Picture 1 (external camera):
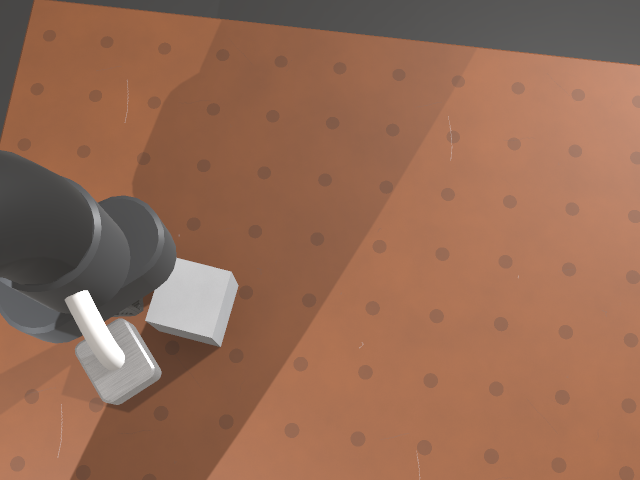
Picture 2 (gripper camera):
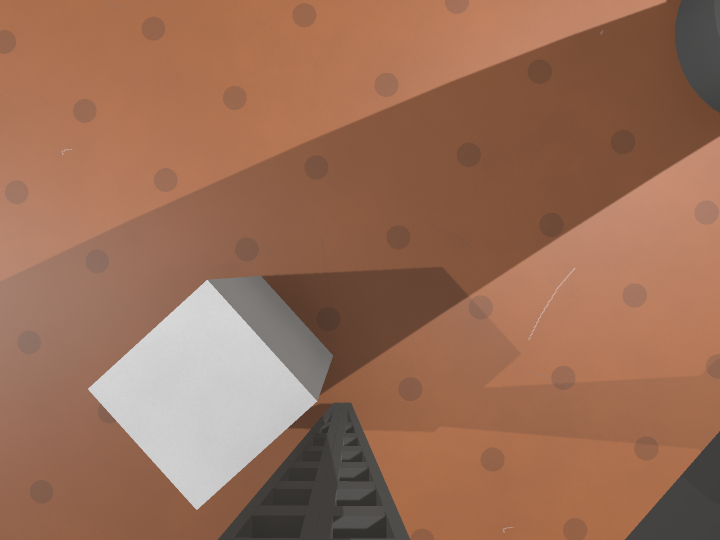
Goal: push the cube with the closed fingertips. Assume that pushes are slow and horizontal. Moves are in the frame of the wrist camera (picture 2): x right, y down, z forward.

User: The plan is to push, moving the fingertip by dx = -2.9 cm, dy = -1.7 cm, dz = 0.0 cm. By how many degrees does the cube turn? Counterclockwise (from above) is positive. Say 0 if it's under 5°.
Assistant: 0

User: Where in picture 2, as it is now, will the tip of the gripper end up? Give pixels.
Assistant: [280, 379]

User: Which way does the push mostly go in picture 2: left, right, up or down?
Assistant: left

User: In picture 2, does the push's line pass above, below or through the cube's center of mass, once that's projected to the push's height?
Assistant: Through it

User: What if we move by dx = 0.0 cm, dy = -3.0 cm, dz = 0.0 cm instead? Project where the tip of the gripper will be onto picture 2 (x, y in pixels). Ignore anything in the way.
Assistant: [342, 350]

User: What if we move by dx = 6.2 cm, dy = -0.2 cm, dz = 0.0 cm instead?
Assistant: [477, 411]
